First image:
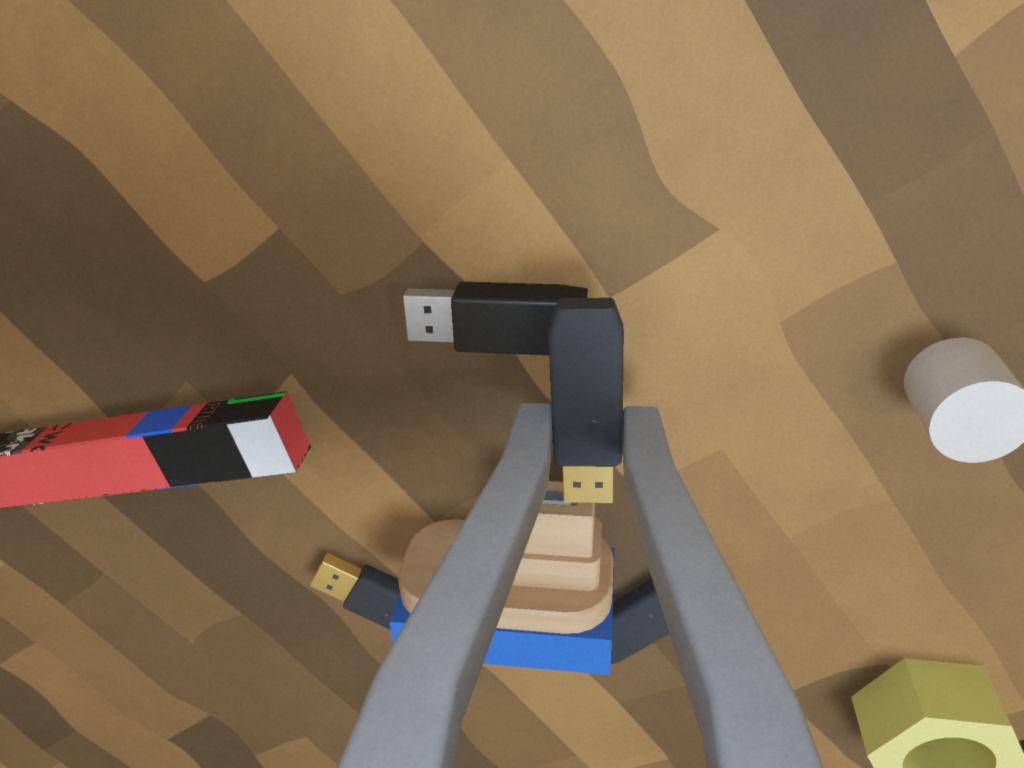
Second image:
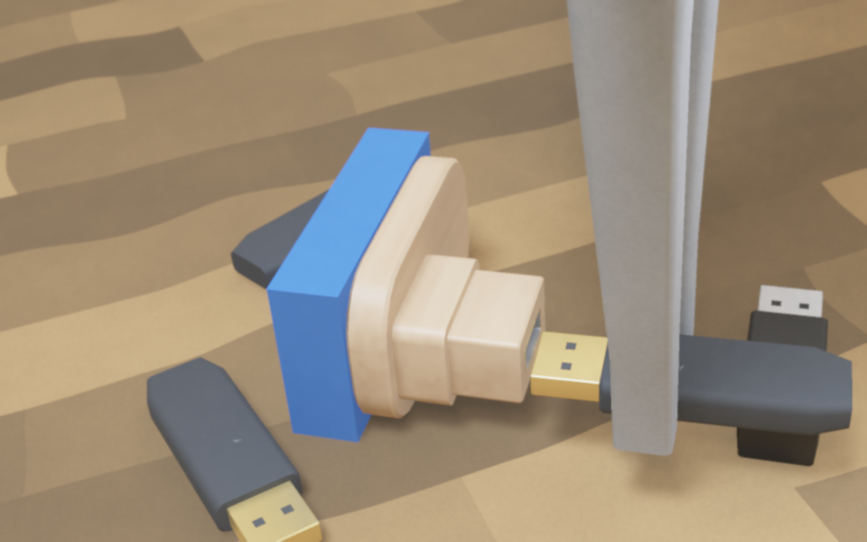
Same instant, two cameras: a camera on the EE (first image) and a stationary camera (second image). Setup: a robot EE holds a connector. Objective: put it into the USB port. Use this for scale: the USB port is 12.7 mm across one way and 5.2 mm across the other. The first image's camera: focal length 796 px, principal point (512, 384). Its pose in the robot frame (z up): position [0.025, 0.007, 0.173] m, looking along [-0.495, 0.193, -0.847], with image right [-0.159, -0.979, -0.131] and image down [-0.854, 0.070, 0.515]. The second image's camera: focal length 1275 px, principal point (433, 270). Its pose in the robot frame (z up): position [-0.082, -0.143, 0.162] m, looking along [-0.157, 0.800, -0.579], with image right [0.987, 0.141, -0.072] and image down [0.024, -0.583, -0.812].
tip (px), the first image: (588, 497)
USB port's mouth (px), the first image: (552, 497)
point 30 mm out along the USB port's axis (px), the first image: (551, 396)
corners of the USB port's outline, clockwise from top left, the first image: (528, 489), (578, 492), (576, 505), (525, 502)
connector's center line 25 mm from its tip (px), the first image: (587, 412)
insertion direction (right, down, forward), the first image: [0.03, 0.86, 0.52]
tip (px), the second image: (536, 362)
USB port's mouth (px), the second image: (533, 339)
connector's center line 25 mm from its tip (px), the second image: (681, 377)
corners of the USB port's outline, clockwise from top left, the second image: (540, 306), (540, 329), (526, 372), (525, 349)
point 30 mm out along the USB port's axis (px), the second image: (700, 358)
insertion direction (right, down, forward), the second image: [-0.96, -0.10, 0.26]
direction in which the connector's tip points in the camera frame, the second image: [-0.97, -0.08, 0.23]
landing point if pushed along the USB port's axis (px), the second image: (522, 360)
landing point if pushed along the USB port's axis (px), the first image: (588, 505)

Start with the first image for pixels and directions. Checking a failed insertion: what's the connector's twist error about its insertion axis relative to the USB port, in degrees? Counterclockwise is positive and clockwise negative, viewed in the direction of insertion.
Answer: 2°

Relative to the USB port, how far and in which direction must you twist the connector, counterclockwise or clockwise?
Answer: Twist it 2° clockwise.

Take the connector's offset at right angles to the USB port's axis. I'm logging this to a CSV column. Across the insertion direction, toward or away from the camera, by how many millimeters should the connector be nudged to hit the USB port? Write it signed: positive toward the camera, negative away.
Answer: -2.9

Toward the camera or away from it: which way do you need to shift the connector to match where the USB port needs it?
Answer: Away

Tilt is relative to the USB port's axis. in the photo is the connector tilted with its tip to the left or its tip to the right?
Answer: right

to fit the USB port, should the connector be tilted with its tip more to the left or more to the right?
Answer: left

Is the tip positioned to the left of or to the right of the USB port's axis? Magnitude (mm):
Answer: 9.0 mm right

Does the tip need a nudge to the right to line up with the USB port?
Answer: no

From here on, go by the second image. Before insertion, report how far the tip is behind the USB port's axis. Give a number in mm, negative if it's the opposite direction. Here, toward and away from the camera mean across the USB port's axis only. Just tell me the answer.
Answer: -8.5
